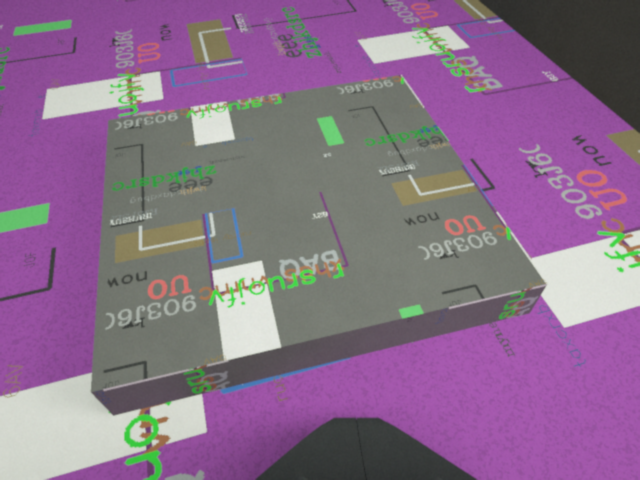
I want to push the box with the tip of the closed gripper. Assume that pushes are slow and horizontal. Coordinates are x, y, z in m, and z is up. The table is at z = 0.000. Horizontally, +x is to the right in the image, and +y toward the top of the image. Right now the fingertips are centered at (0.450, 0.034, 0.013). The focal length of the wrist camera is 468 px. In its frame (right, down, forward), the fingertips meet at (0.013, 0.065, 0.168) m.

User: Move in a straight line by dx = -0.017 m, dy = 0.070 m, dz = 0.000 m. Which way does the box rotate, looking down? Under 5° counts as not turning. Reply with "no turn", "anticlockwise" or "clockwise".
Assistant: no turn

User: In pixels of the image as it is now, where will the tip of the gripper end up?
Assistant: (310, 266)

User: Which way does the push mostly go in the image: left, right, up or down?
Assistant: up

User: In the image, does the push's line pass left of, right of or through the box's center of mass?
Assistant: Through it

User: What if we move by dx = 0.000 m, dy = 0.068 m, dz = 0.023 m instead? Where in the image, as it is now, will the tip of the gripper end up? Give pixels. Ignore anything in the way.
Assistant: (350, 236)

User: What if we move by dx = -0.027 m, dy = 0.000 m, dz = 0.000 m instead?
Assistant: (281, 422)

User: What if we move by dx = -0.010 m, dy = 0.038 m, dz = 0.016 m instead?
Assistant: (325, 308)

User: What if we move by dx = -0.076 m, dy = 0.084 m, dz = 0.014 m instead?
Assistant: (181, 225)
